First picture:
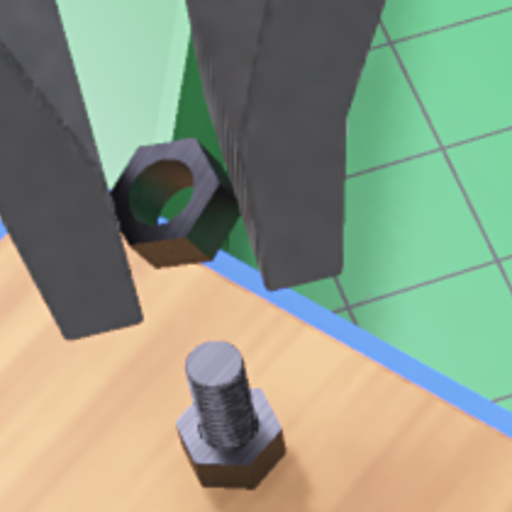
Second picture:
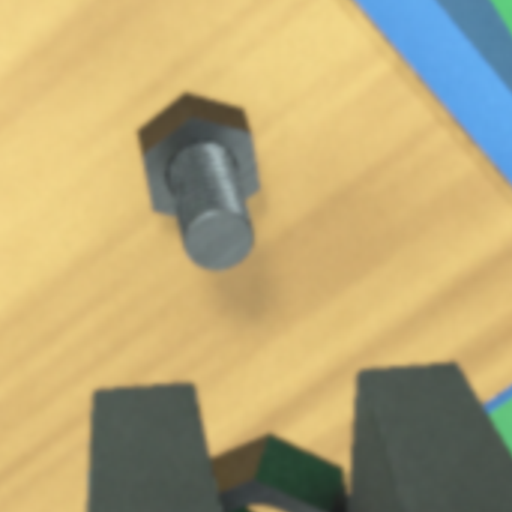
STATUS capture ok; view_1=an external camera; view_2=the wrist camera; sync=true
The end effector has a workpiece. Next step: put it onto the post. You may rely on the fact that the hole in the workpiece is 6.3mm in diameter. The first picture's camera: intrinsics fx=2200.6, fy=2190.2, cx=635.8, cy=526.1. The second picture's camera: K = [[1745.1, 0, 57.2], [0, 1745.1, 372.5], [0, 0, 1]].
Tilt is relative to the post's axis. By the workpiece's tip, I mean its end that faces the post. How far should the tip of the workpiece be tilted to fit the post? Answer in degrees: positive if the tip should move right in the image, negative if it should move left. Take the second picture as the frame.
-22°

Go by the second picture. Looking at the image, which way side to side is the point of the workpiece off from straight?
Right

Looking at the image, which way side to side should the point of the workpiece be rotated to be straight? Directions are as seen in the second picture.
Left

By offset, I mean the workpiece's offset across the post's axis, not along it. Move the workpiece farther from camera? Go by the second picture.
No

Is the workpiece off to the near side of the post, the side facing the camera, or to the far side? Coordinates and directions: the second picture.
far
